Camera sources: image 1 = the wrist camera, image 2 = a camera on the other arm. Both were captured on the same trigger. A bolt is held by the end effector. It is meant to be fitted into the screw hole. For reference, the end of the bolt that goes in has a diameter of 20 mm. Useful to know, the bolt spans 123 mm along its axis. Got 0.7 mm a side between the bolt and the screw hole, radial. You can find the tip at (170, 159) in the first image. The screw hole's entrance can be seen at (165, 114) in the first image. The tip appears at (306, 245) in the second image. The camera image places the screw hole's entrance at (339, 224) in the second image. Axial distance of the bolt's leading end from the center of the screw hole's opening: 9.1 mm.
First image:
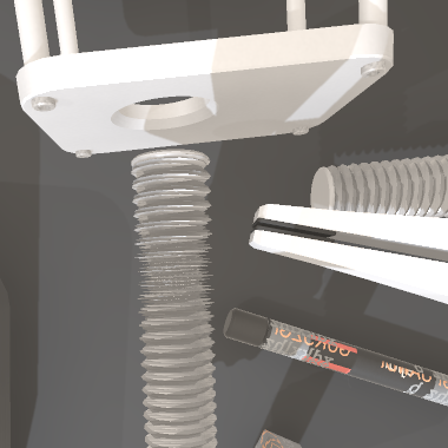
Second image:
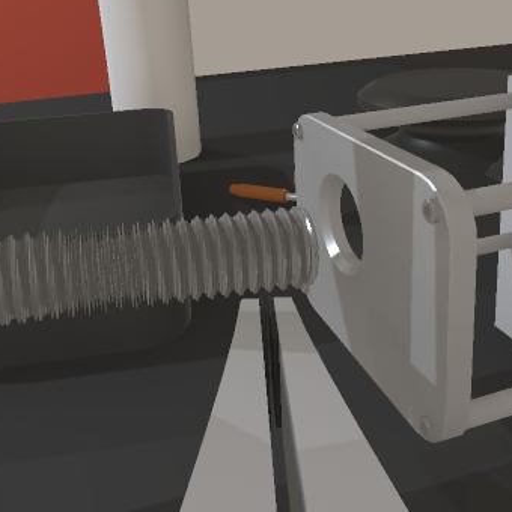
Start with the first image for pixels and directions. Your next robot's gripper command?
Tilt the bolt's back end 4° right and 3° farther from the camera, pivoting on its tip. Move the bolt 4 mm closer to the camera. Then slide it straight in.
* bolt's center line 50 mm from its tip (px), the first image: (177, 358)
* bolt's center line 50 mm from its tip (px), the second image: (96, 269)
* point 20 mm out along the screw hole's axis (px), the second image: (262, 238)
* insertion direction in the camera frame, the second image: [0.95, -0.14, 0.28]
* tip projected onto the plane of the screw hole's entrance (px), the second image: (340, 238)
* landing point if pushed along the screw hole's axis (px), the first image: (166, 119)
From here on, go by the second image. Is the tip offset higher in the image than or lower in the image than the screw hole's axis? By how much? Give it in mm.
lower, 4 mm
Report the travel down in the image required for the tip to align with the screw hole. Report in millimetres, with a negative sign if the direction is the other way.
-4
